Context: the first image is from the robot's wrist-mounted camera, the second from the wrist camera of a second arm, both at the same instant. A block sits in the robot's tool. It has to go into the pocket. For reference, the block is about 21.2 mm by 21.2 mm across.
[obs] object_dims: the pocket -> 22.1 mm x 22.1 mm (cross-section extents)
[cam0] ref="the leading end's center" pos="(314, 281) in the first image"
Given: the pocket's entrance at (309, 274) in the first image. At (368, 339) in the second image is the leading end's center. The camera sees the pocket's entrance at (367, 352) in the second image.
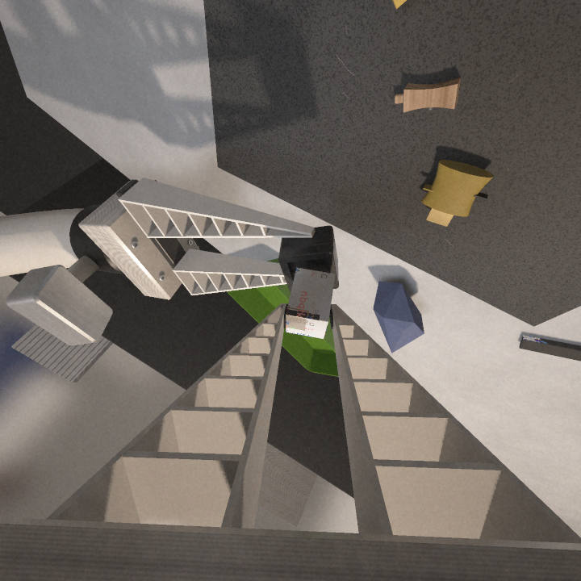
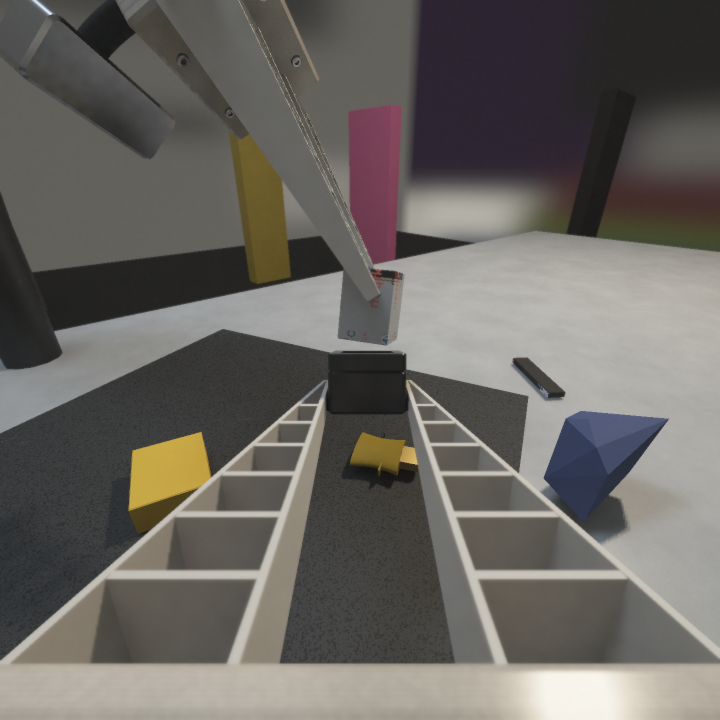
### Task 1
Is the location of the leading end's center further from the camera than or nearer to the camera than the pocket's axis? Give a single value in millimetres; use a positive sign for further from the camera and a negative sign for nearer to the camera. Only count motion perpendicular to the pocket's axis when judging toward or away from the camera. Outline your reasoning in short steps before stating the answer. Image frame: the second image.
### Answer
The second image: leading end at (368, 339), pocket at (367, 352)
The first image: leading end at (314, 281), pocket at (309, 274)
Let g be the gap along the axis, d the offset away from the second image's camera, and s the offset to the right in the second image
s ≈ 0.5 mm
In the second image it looks 5.7 mm out along the axis: 1.0 g + 0.04 d = 5.7
In the first image it looks 2.9 mm across the axis (right is positive): 0.98 d + 0.22 s = 2.9
Solving: g = 5.6 mm, d = 2.8 mm
=> 2.8
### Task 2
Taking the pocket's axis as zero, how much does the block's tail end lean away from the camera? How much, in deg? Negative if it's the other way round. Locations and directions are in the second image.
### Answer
-8
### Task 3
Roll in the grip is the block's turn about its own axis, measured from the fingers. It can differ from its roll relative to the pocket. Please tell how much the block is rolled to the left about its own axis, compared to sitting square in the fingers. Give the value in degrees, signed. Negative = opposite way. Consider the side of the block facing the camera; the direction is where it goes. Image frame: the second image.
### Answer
3
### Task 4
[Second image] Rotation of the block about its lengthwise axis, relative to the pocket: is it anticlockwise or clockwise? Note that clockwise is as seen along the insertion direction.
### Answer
Clockwise
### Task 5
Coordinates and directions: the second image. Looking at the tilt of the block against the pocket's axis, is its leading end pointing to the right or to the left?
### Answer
Left
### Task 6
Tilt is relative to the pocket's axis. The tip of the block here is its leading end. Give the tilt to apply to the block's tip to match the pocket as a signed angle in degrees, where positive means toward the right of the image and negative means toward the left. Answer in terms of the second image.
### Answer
+6°
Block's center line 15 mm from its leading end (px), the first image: (310, 303)
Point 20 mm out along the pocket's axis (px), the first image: (308, 301)
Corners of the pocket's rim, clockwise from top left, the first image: (286, 262), (325, 258), (331, 284), (295, 288)
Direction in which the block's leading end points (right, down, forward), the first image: [0.18, -0.83, 0.53]
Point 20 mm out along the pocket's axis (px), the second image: (367, 305)
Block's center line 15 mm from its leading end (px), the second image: (372, 304)
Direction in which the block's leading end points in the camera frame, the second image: [-0.10, 0.97, 0.21]
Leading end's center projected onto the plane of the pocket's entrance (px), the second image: (368, 351)
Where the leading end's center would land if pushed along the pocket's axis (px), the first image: (314, 274)
